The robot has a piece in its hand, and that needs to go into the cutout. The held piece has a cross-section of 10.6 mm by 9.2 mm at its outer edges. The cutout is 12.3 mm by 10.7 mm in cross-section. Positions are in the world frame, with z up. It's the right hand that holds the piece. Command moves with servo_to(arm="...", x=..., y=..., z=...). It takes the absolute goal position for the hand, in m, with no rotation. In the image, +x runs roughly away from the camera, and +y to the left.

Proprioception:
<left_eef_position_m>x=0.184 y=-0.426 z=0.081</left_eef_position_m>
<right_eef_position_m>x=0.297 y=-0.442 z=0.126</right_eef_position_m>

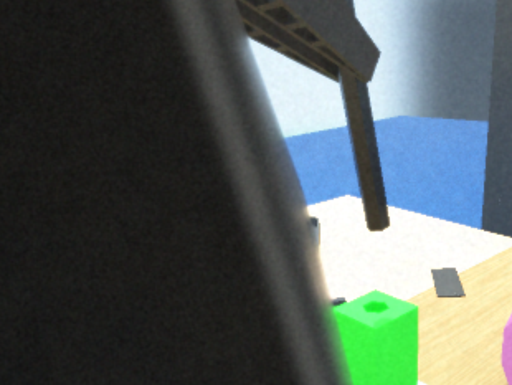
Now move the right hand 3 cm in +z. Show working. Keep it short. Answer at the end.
Now at x=0.297 y=-0.442 z=0.126
Move by x=0.000 y=0.000 z=0.030
x: 0.297 + 0.000 = 0.297
y: -0.442 + 0.000 = -0.442
z: 0.126 + 0.030 = 0.156
=> servo_to(arm="right", x=0.297, y=-0.442, z=0.156)
